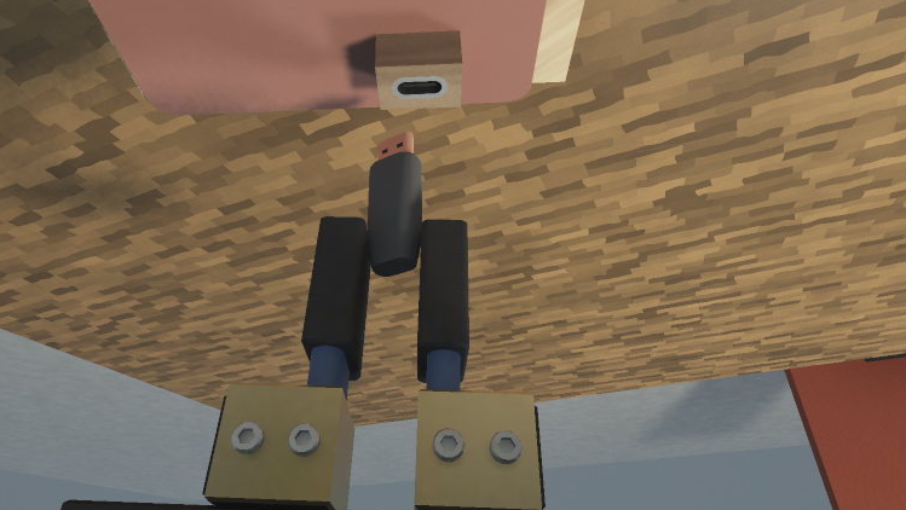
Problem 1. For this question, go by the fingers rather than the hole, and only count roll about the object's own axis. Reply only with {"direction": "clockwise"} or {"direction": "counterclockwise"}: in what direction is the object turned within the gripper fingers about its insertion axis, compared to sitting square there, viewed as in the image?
{"direction": "counterclockwise"}

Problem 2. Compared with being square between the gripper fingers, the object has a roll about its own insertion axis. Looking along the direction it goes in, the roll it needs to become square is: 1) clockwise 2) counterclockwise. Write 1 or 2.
1

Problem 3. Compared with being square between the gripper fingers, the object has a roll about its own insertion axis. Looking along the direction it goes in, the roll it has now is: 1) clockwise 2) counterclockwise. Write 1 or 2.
2

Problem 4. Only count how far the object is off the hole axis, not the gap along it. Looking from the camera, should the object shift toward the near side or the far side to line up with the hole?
Near side

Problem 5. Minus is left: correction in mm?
5.1 mm

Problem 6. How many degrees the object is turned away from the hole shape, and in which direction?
28° counterclockwise

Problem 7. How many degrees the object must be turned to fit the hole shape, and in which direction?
28° clockwise
